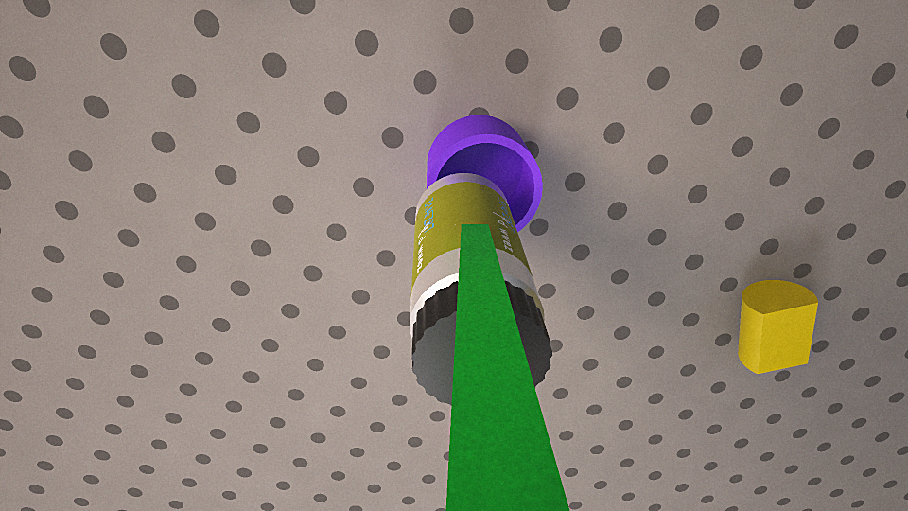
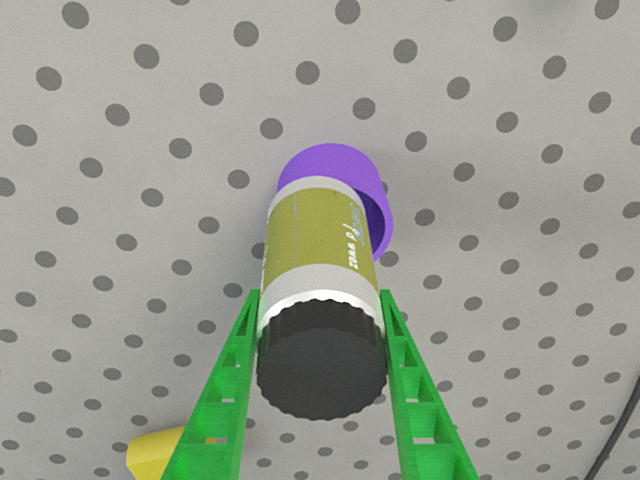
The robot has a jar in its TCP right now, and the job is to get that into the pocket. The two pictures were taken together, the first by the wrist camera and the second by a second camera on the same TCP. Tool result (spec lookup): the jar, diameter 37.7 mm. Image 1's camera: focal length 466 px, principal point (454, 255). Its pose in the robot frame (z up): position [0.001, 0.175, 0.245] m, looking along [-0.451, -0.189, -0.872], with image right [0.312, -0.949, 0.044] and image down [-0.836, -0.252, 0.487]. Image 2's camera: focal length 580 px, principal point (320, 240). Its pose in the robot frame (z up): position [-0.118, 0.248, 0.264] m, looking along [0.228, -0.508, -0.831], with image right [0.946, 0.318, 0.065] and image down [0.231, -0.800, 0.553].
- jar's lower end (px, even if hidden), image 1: (462, 215)
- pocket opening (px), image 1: (484, 192)
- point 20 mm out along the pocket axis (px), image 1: (490, 212)
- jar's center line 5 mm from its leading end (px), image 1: (463, 220)
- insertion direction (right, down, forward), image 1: [-0.04, -0.49, 0.87]
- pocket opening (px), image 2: (335, 230)
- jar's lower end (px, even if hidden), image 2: (316, 216)
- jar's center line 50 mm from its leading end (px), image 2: (319, 299)
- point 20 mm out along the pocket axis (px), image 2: (340, 259)
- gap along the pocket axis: 4.1 mm
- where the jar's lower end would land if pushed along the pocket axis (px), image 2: (315, 211)
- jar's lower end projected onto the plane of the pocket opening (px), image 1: (461, 211)
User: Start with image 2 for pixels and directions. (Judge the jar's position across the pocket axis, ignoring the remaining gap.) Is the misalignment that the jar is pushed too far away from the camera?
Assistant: No
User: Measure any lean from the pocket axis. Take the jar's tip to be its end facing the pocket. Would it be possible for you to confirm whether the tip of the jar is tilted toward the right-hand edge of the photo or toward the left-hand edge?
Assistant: It is tilted toward the right-hand edge.
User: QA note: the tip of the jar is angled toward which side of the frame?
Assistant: Right
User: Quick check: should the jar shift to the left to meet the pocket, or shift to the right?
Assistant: It should shift to the right.
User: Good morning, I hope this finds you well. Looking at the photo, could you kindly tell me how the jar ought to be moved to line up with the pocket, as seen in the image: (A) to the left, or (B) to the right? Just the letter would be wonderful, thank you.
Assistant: B
